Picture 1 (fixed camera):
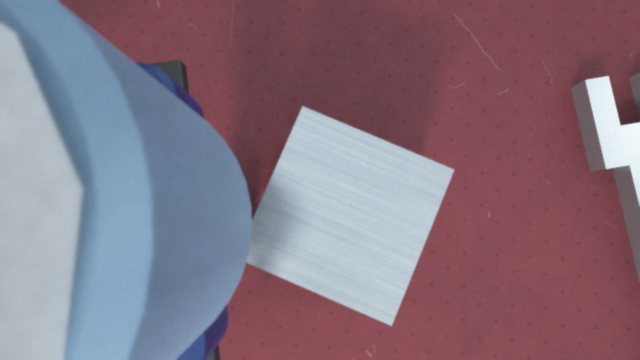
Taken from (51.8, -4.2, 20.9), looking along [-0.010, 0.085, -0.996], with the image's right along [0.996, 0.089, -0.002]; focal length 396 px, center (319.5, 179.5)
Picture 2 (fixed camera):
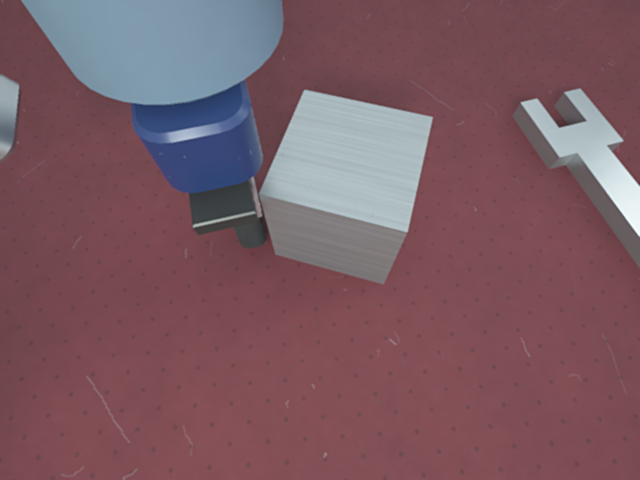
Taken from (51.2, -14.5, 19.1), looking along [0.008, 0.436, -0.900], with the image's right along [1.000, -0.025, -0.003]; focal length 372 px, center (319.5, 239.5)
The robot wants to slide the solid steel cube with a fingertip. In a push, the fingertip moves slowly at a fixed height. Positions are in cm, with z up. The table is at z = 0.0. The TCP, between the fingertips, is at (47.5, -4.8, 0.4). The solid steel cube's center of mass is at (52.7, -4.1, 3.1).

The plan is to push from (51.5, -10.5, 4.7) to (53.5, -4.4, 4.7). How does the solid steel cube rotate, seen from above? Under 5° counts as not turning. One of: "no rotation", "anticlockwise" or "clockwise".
anticlockwise
